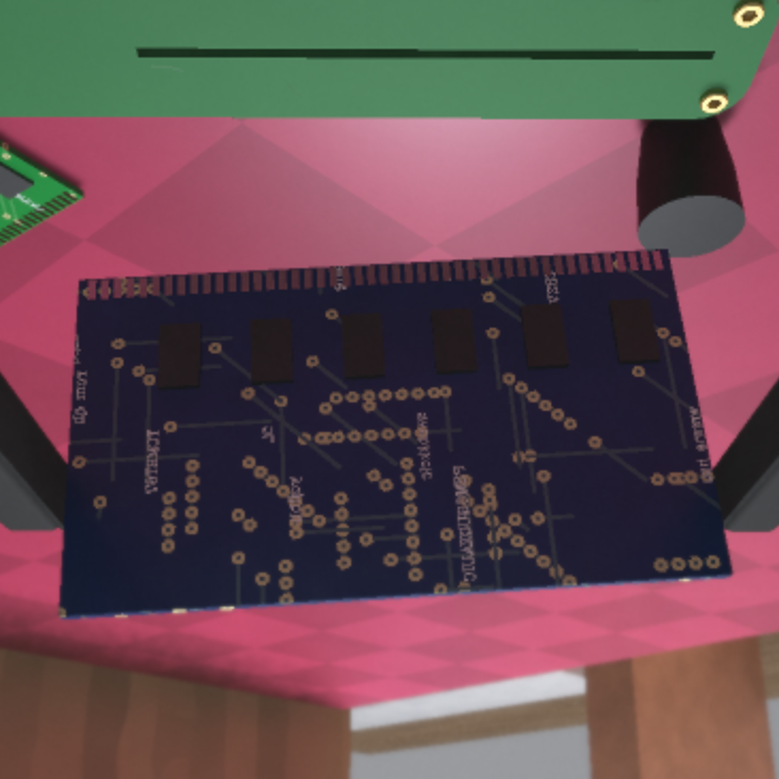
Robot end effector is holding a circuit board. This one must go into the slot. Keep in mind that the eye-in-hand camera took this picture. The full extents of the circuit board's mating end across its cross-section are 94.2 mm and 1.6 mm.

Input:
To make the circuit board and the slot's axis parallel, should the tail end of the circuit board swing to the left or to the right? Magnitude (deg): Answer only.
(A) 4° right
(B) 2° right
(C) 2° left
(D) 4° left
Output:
D
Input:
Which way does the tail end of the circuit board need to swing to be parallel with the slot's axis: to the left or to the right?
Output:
left
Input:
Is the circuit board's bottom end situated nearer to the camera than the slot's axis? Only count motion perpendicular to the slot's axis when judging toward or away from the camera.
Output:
no
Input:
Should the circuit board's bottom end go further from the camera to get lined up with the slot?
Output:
no
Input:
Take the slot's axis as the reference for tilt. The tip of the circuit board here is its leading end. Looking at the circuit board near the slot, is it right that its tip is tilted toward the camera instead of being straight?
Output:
No
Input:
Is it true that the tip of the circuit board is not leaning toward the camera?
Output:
Yes
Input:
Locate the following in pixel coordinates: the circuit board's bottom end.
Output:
[376, 266]
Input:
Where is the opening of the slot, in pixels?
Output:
[425, 54]
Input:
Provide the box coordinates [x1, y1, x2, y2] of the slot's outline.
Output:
[147, 48, 703, 59]
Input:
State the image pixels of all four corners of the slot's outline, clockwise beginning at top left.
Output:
[147, 48], [703, 50], [699, 59], [150, 57]
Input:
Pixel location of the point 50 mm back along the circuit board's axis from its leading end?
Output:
[396, 558]
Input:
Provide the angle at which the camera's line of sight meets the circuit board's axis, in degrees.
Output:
54°
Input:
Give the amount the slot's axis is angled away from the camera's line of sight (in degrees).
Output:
46°
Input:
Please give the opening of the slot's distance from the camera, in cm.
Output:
19.1 cm
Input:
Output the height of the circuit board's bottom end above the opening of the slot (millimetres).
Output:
34.6 mm
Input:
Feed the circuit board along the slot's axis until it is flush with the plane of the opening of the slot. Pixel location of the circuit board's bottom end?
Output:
[377, 94]
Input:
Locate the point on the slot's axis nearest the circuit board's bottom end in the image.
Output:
[428, 232]
